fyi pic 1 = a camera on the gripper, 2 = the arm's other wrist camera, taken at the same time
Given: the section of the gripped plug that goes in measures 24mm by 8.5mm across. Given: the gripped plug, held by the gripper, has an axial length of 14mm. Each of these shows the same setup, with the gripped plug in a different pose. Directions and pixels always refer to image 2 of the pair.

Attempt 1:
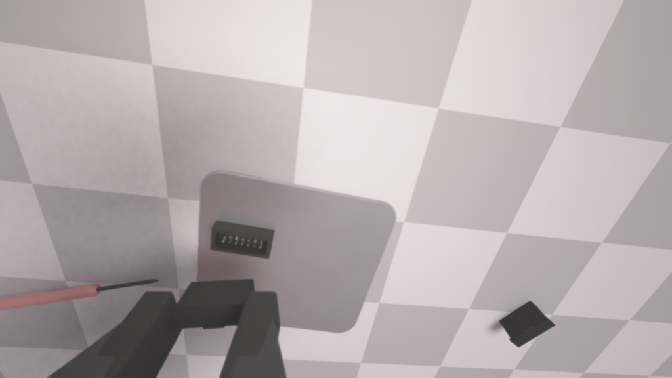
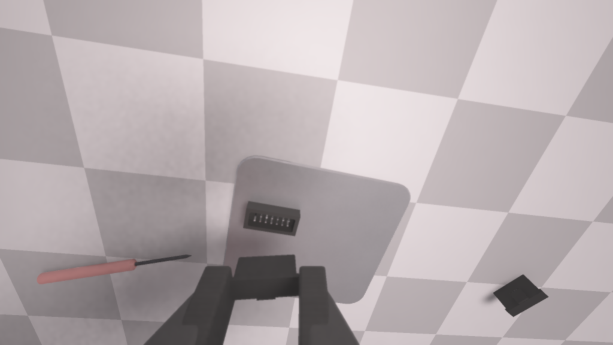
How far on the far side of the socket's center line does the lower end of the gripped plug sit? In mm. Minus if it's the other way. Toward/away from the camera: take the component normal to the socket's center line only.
0
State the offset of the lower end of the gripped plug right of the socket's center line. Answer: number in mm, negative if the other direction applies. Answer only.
0
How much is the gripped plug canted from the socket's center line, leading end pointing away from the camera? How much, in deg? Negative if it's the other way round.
+8
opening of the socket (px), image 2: (271, 222)
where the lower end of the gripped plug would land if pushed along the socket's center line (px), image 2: (271, 222)

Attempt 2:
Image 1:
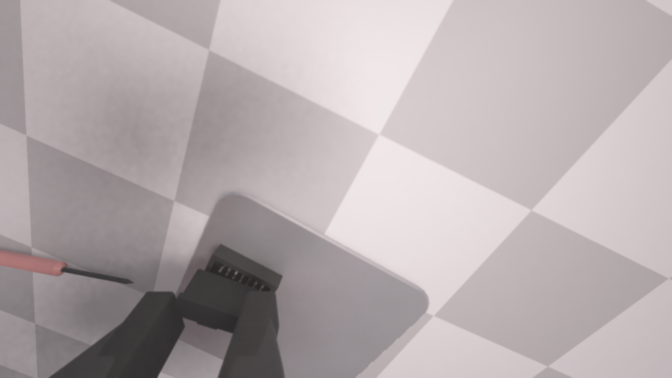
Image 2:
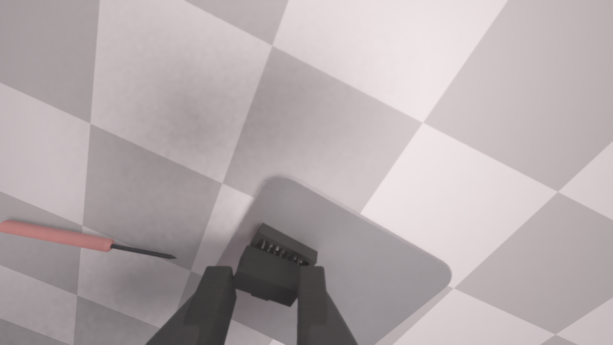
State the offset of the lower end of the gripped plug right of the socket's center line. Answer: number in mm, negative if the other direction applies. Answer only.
-4
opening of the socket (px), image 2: (281, 257)
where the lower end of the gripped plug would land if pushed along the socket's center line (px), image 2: (271, 256)
